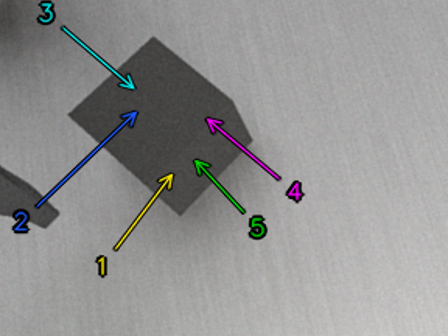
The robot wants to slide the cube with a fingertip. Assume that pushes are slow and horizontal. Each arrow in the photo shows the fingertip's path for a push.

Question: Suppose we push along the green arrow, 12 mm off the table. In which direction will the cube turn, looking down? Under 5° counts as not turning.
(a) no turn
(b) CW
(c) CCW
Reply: a
